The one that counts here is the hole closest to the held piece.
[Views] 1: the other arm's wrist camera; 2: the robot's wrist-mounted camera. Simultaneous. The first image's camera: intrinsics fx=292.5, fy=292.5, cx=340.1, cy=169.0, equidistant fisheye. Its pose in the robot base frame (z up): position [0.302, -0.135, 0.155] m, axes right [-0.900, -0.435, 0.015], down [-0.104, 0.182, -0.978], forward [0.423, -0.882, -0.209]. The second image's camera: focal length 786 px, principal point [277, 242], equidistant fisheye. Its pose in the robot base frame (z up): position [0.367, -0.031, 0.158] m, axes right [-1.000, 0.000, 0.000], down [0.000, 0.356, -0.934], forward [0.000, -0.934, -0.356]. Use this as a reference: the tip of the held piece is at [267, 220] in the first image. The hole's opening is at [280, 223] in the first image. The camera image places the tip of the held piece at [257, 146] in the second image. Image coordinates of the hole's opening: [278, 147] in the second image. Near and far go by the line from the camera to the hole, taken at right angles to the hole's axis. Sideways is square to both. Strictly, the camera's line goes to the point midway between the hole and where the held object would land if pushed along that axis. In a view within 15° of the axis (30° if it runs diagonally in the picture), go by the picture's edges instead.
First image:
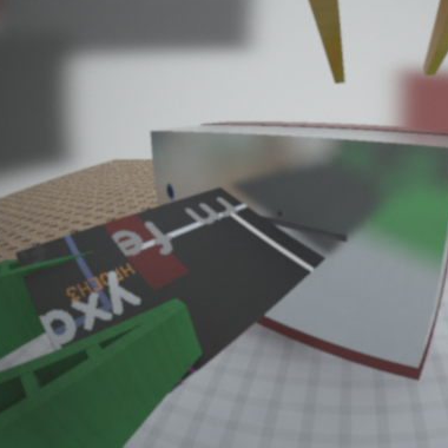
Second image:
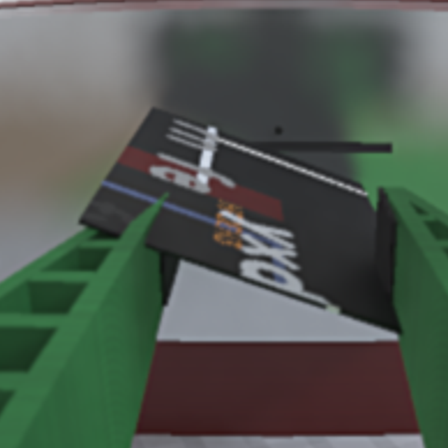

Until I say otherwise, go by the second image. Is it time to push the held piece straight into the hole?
No. Tilt the held piece's tail end 2 deg left, pivoting on its tip. Turn it 21 deg counterclockwise, as seen from its tail end. Move the held piece 5 mm right and 1 mm down in the image. Then slide it straight in.
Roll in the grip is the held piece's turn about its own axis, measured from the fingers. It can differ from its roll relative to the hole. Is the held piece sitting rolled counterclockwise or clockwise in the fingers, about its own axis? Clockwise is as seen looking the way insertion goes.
clockwise
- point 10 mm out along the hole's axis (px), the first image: [264, 232]
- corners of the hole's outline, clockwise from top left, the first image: [230, 207], [347, 235], [347, 242], [231, 213]
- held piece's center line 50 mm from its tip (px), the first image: [159, 275]
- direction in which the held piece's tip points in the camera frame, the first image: [0.40, -0.17, 0.90]
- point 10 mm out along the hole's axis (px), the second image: [278, 157]
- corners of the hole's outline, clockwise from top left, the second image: [164, 142], [392, 142], [392, 153], [164, 153]
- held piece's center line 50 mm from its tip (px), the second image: [261, 208]
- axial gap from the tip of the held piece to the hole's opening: 2 mm
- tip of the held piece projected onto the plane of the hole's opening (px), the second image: [258, 144]
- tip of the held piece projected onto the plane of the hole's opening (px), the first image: [270, 219]
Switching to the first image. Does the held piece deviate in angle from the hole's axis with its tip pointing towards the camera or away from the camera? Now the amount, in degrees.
away, 2 deg
